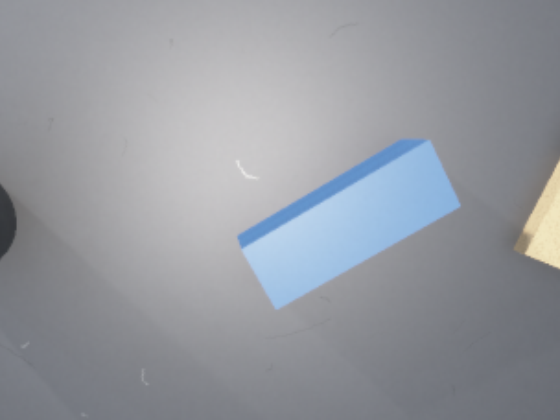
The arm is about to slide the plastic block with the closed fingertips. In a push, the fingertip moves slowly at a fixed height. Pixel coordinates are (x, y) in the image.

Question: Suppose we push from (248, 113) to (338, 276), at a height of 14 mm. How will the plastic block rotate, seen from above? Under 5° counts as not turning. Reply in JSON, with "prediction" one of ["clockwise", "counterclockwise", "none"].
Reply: {"prediction": "counterclockwise"}

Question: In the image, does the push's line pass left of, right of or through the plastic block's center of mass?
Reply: Left of it

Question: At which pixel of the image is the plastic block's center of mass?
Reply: (340, 222)

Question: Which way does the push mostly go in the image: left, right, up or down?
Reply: down
